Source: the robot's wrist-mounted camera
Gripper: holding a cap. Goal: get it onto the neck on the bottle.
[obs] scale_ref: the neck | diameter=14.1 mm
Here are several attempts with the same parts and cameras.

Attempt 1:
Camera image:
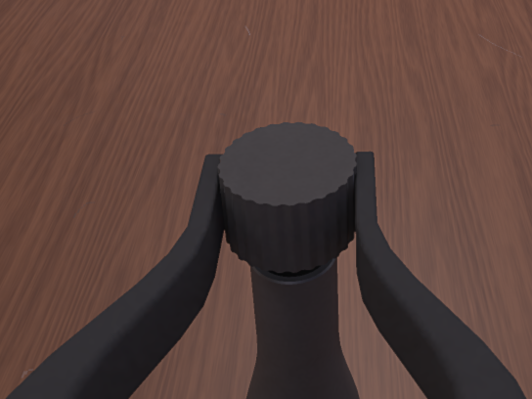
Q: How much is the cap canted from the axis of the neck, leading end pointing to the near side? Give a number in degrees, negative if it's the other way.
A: 0
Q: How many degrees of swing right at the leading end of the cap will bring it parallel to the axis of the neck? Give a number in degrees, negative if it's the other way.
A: 0
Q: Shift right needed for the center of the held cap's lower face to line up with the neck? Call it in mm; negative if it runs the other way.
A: 0
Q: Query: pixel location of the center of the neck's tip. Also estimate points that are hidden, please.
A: (293, 250)
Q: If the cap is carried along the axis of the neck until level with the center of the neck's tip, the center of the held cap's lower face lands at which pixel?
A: (293, 250)

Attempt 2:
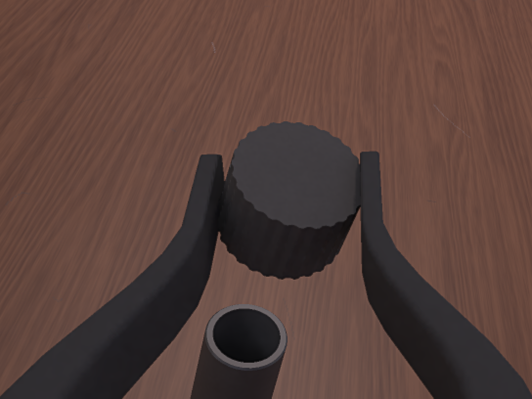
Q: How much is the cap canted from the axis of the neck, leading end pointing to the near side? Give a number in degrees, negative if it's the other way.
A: -10
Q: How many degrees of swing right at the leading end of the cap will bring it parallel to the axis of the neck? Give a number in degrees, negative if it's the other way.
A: 4
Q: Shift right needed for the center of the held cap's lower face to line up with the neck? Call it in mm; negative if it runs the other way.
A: -1
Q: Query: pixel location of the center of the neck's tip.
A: (246, 334)
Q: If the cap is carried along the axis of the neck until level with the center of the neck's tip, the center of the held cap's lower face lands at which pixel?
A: (254, 326)

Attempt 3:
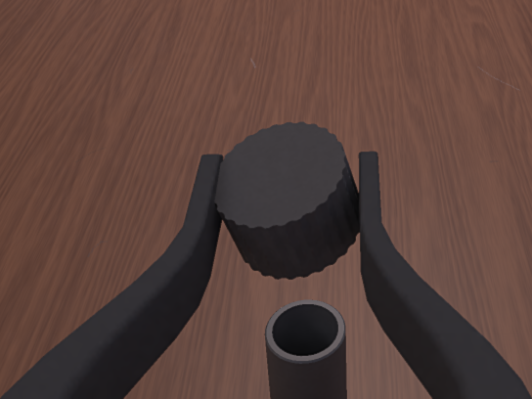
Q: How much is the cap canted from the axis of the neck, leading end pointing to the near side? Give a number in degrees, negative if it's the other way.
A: -9
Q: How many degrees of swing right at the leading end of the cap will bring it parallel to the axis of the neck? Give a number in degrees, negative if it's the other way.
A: -13
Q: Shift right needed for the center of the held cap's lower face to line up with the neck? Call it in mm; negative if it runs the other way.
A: 0
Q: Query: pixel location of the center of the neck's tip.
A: (305, 329)
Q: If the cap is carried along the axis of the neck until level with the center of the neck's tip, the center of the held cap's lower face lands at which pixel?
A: (305, 330)

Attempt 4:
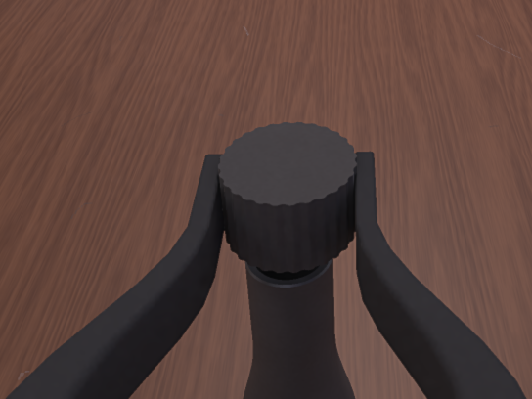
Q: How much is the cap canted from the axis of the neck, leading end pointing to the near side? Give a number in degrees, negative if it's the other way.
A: 0
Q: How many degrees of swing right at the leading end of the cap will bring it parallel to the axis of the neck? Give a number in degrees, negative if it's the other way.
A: 0
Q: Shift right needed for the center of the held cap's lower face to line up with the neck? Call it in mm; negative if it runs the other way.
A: -1
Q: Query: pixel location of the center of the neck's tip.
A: (289, 253)
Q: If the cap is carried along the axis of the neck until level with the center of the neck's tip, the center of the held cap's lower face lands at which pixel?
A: (293, 251)

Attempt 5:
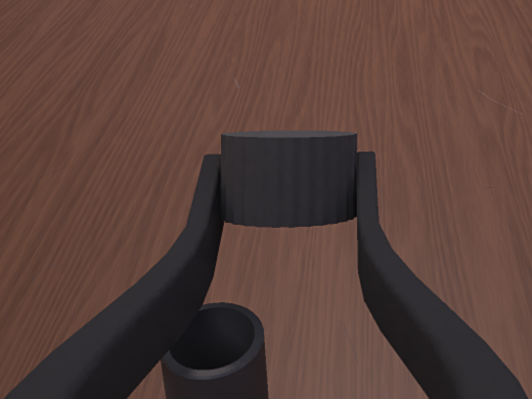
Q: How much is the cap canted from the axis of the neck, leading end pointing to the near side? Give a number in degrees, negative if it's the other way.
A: 28
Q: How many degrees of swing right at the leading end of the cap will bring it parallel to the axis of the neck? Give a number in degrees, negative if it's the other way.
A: 5
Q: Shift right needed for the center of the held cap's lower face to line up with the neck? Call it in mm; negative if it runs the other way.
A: -12
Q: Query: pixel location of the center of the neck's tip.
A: (212, 337)
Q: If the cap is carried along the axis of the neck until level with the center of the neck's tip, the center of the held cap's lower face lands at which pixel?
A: (291, 253)

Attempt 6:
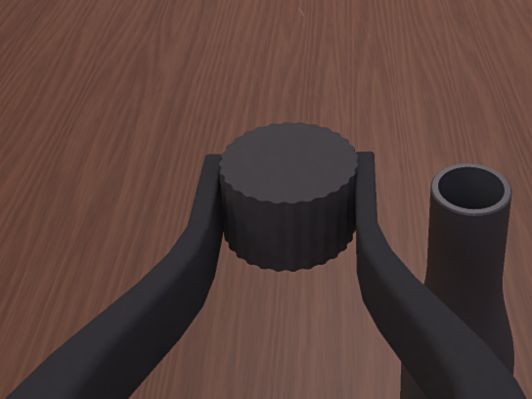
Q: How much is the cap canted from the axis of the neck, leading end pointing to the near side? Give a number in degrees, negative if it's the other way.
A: 2
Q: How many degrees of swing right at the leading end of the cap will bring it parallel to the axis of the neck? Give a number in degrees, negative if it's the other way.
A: 2
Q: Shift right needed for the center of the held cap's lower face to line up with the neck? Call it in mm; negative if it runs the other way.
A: 30
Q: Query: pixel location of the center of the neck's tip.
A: (471, 187)
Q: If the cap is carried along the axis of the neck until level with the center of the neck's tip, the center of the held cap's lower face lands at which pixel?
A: (291, 236)

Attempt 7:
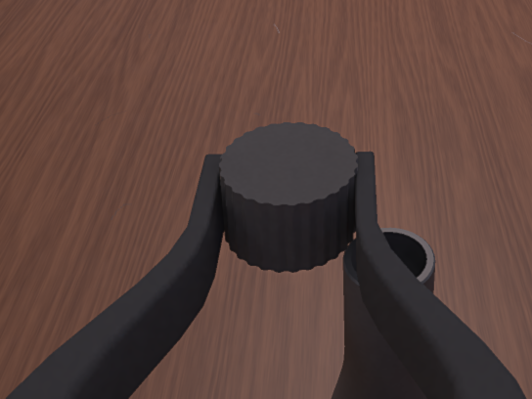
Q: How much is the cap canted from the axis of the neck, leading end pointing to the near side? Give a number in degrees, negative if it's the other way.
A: 0
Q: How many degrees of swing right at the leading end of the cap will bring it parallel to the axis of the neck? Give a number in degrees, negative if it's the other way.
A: 1
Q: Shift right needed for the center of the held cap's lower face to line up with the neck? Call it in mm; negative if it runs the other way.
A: 15
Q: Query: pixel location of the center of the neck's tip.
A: (389, 257)
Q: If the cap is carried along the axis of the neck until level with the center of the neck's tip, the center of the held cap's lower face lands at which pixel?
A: (291, 228)

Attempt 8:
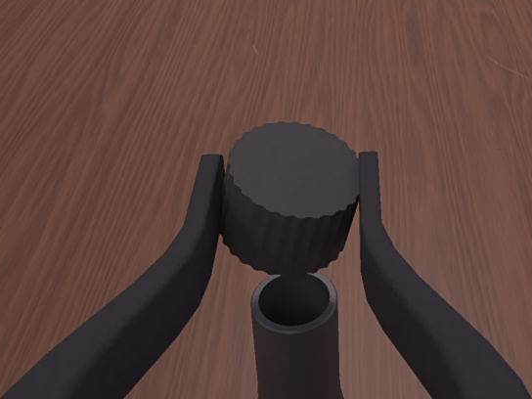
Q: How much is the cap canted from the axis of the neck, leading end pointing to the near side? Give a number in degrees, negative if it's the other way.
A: -7
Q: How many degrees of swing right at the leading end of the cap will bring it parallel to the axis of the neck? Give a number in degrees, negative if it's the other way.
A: 12
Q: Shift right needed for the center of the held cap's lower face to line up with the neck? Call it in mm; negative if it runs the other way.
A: 1
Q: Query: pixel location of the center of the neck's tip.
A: (294, 298)
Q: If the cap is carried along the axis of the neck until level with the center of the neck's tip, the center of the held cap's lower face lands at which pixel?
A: (287, 281)
